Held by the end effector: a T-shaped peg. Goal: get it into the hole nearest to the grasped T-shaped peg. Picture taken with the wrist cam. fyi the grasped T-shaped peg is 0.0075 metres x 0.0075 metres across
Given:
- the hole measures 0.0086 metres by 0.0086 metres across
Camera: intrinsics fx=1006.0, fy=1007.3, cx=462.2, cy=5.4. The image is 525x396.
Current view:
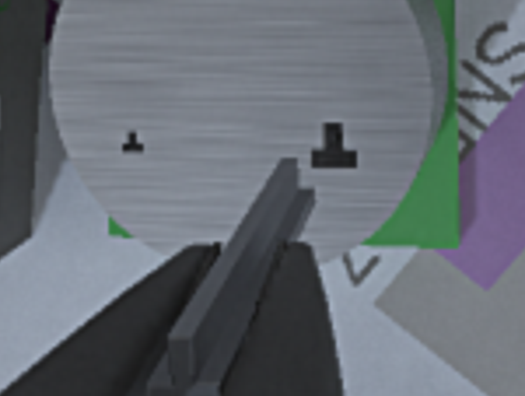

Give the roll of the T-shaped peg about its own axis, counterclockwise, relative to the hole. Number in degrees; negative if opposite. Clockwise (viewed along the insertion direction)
0
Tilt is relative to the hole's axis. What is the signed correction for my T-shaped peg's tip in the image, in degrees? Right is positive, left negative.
7°
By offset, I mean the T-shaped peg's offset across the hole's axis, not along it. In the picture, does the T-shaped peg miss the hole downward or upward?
It misses upward in the picture.
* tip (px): (291, 179)
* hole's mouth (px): (333, 146)
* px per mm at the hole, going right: 5.3
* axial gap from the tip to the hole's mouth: 26 mm
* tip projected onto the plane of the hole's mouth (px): (333, 132)
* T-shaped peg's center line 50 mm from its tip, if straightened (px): (155, 331)
